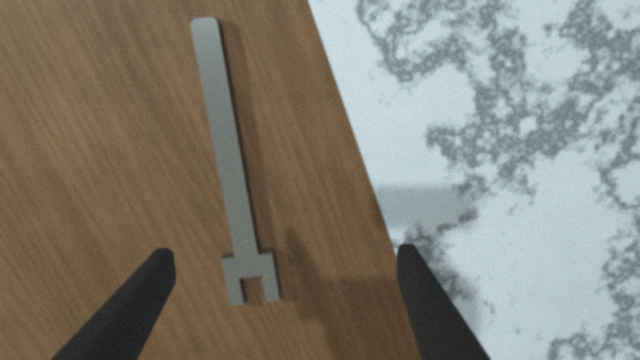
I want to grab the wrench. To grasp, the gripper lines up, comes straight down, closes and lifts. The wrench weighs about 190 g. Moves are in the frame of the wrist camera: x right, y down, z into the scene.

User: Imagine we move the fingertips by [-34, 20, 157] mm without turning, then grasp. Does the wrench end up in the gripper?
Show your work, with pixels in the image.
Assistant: Open fingertips: [194, 253] and [302, 251]
Their height above the table: 5 mm
Way in: clear.
The fingers overlap it by 4 mm from their tips.
Width at the pads: 31 mm
Once gripped, the pads press on it head-on.
Weight: about 190 g
Center of mass: [234, 184], 46 mm horizontally from the middle of where it's gripped
The pads can hold that.
Answer: Yes.
